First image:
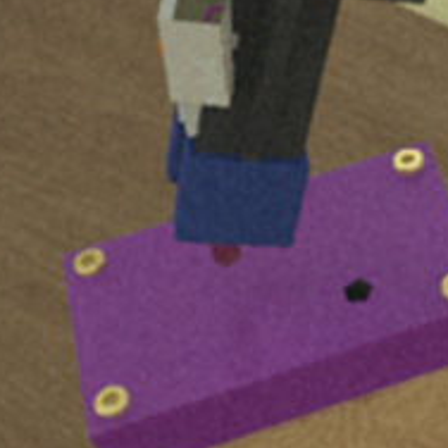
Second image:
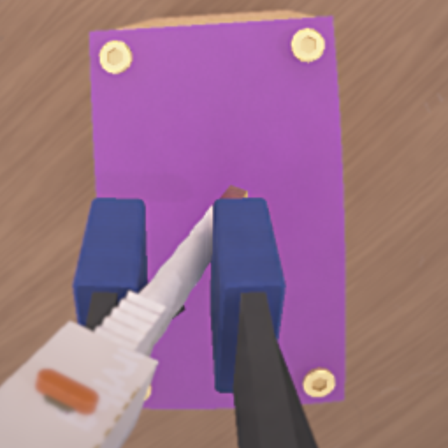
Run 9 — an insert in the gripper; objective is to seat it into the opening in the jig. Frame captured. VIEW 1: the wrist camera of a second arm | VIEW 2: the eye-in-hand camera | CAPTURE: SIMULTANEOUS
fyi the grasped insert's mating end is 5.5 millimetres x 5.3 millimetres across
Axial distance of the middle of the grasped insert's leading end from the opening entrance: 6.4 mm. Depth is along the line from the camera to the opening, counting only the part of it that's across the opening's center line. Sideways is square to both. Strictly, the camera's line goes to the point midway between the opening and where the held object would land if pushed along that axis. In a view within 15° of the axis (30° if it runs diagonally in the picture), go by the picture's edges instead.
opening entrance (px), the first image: [358, 291]
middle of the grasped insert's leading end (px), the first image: [226, 256]
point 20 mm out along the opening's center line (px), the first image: [336, 225]
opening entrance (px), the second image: [169, 305]
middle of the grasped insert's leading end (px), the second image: [235, 198]
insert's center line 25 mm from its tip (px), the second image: [197, 252]
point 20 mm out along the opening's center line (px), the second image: [155, 342]
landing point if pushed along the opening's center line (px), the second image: [235, 193]
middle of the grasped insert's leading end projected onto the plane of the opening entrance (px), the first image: [235, 276]
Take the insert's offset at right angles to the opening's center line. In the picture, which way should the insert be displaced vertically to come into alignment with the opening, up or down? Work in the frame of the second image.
Down
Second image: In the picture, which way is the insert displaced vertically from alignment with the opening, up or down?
Up
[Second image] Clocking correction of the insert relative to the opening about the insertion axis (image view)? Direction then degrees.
CCW 21 deg
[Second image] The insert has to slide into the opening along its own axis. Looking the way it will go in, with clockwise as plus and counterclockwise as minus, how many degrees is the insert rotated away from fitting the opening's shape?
+21°
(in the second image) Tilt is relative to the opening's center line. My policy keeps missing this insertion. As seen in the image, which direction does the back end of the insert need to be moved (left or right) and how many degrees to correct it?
Right, 13 degrees
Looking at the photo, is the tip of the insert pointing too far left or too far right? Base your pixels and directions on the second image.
It's pointing too far right.
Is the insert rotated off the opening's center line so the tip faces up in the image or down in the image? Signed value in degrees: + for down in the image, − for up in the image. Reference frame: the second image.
-10
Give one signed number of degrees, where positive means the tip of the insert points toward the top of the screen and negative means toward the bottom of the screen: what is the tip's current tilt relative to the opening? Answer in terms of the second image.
10
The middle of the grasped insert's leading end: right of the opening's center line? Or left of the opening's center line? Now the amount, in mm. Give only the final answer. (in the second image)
13.0 mm right
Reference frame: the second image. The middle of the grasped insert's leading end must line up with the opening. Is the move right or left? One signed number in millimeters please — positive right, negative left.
-13.0
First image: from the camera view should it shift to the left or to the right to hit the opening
to the right
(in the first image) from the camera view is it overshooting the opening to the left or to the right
to the left
